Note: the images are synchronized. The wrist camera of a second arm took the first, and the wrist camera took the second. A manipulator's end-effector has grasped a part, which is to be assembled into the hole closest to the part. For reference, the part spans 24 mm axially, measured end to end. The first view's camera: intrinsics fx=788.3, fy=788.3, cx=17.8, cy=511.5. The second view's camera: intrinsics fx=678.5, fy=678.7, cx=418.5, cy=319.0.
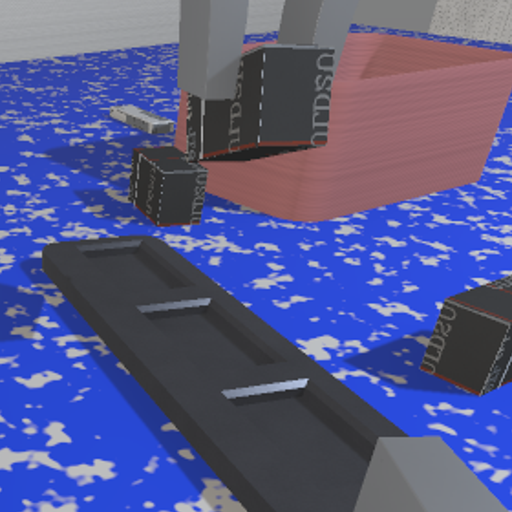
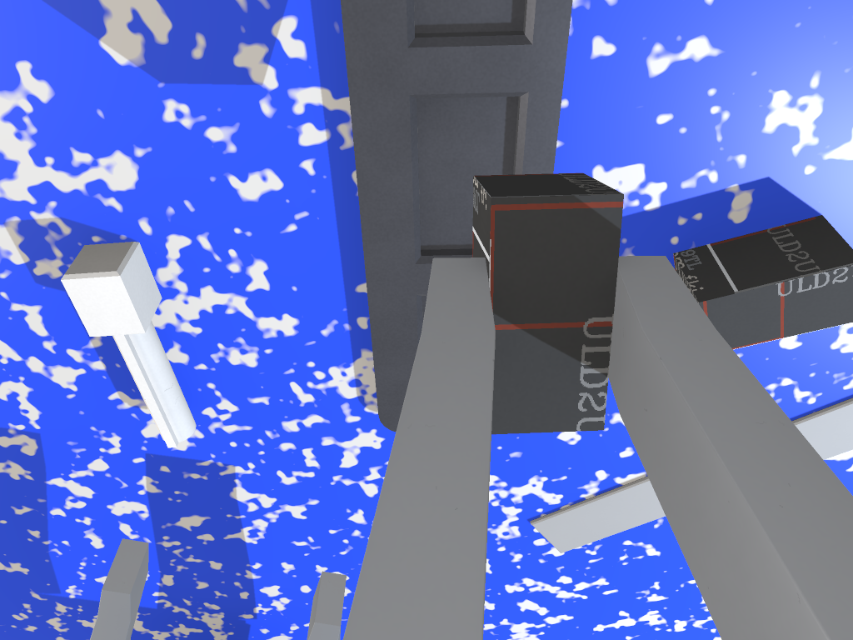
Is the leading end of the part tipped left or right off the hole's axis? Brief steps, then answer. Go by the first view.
Leading end at [251, 154]
20 mm back along its center line: [255, 78]
If it were straight, that would be at [265, 77]
The difference has a component of 9.9 px left
At about 3.65 px/mm, that's 9.9 / 3.65 = 2.7 mm
Its back end leans asin(2.7 / 20) = 8° that way, so its leading end points right
So: right
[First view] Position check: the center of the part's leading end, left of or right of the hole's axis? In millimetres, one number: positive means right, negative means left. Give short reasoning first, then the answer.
Leading end at [251, 154], hole at [207, 332]
Gap along the axis ≈ 52.1 mm
Pushed straight in, it lands at [220, 320]
Its miss has a component of 11.1 px right
Scale that way ≈ 3.1 px/mm
Offset = 11.1 / 3.1 = 3.6 mm
So: +3.6
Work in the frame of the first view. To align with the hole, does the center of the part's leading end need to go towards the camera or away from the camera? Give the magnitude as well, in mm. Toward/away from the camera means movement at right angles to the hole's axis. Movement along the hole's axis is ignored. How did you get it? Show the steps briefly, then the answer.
The first view: leading end at [251, 154], hole at [207, 332]
The second view: leading end at [524, 280], hole at [466, 185]
Let g be the gap along the axis, d the offset away from the first view's camera, and s the offset to the right in the first view
s ≈ 3.6 mm
In the first view it looks 51.7 mm out along the axis: 0.91 g + 0.41 d = 51.7
In the second view it looks 19.9 mm out along the axis: 0.48 g - 0.68 d + 0.55 s = 19.9
Solving: g = 52.1 mm, d = 10.4 mm
So: towards, 10.4 mm
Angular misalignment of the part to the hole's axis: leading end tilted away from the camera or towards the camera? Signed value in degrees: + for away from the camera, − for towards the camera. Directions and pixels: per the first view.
-18
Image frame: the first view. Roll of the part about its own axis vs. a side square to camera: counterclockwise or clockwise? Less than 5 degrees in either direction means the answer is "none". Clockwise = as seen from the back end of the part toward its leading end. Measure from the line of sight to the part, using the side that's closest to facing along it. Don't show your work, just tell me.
counterclockwise
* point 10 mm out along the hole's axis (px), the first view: [212, 303]
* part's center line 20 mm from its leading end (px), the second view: [546, 313]
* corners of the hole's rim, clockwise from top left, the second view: [416, 101], [521, 98], [509, 257], [420, 259]
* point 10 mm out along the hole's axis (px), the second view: [469, 204]
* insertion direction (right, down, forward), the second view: [0.00, -0.63, 0.77]
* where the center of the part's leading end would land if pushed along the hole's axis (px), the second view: [500, 161]
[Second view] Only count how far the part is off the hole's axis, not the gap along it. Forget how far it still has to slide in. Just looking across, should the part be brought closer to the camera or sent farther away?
farther away
